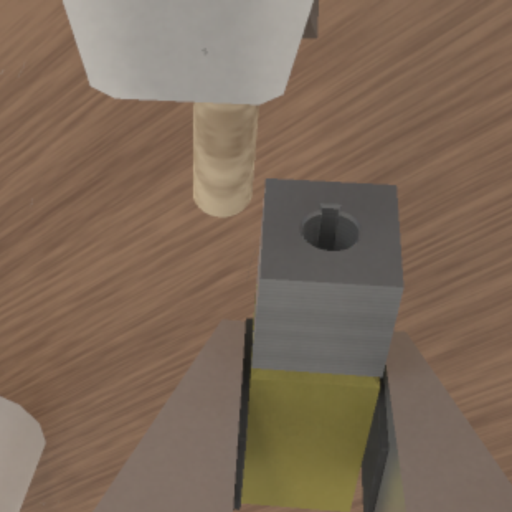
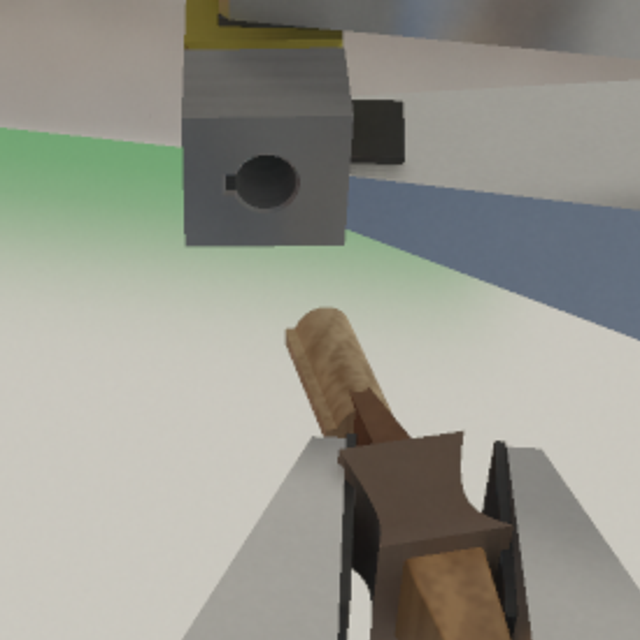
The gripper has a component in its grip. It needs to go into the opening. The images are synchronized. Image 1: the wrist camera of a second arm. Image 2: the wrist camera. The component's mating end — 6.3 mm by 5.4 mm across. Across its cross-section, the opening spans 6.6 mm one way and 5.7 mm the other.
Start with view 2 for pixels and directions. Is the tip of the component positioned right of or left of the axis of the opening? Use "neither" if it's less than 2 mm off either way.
right
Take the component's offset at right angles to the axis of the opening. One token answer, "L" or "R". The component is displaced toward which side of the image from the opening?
R
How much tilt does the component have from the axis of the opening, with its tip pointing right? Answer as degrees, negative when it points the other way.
-12
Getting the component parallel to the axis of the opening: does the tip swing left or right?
right
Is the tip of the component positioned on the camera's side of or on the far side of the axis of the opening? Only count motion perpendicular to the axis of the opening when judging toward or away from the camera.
far side
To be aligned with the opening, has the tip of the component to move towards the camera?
yes
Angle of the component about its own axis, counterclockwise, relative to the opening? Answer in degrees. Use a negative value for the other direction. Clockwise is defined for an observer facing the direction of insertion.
0
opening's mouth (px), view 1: x=331, y=229
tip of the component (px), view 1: x=222, y=194
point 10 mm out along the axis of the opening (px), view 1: x=343, y=147
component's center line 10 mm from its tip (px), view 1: x=225, y=118
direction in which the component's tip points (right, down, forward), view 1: [0.05, 0.46, 0.88]
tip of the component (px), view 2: x=320, y=329
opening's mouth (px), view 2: x=265, y=184
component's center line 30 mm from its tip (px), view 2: x=418, y=549
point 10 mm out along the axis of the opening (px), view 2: x=268, y=244
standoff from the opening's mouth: 8 mm
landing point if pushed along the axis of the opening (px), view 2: x=317, y=280
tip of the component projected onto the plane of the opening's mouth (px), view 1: x=219, y=258
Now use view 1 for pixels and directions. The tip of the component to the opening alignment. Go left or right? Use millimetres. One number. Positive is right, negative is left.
11
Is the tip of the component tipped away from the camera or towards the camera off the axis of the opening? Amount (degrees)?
away, 12°
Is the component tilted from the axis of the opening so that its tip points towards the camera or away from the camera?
away
